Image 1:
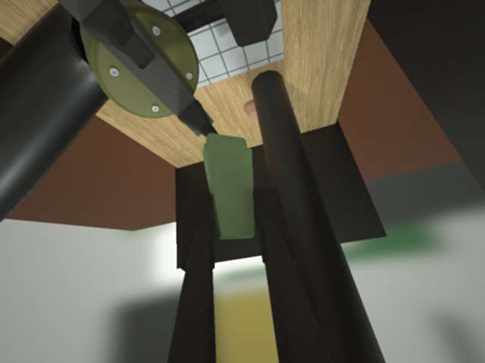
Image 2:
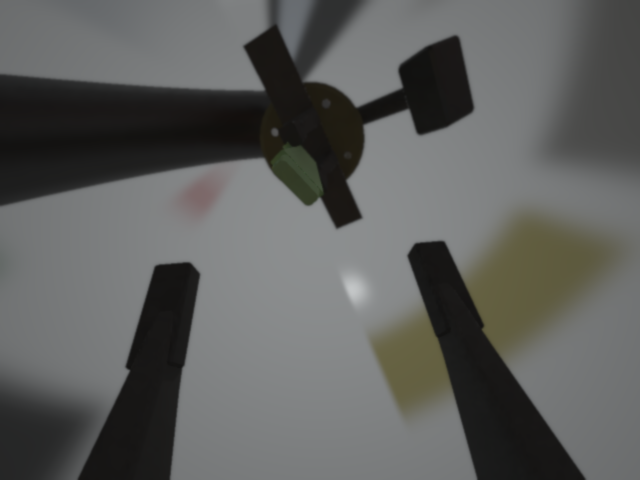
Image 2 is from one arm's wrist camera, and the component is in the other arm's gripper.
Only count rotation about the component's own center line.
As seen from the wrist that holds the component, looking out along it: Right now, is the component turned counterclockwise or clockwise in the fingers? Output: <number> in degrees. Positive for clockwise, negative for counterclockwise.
16

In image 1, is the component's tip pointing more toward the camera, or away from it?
Away
